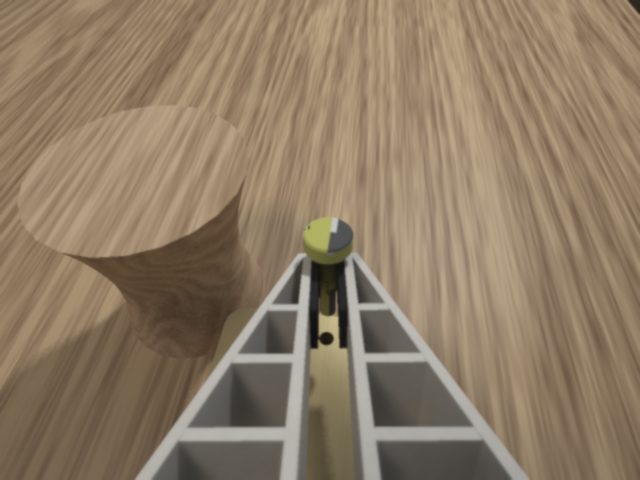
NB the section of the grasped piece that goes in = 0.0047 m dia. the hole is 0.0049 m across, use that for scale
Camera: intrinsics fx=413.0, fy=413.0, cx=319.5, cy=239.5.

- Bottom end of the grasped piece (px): (327, 309)
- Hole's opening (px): (326, 338)
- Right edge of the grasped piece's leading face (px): (335, 309)
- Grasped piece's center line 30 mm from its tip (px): (328, 236)
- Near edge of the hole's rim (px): (326, 345)
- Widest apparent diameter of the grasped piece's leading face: 16 px
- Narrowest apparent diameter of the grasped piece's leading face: 13 px
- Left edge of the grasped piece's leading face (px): (320, 309)
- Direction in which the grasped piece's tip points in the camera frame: [0.01, 0.71, 0.71]
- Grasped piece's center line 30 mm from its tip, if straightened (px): (327, 246)
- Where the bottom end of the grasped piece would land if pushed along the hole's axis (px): (328, 338)

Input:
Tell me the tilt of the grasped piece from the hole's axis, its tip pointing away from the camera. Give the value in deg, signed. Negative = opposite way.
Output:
-6

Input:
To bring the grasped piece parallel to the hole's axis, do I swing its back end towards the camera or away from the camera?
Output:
Towards

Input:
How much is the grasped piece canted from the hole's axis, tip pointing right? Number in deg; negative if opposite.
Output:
-1
